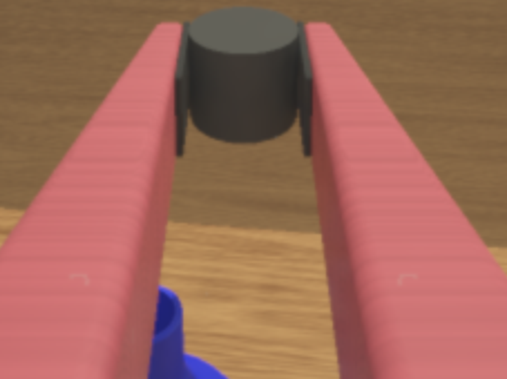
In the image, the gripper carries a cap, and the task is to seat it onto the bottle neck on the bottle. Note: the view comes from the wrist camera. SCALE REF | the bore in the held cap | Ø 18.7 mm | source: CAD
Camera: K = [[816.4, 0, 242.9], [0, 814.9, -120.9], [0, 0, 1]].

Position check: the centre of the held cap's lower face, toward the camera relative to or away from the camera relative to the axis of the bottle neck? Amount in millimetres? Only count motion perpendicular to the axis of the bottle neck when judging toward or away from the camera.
away, 3.9 mm

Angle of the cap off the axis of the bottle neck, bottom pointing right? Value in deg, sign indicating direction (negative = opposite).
-1

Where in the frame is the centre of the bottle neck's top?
[141, 312]

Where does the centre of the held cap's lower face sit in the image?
[243, 114]

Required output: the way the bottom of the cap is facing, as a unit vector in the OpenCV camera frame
[0.00, 0.97, 0.25]

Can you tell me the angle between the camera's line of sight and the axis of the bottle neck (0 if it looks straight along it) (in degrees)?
48°

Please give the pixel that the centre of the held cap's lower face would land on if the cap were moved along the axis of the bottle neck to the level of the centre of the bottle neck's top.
[246, 291]

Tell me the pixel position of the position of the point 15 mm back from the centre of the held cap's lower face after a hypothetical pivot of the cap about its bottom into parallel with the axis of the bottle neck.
[242, 50]
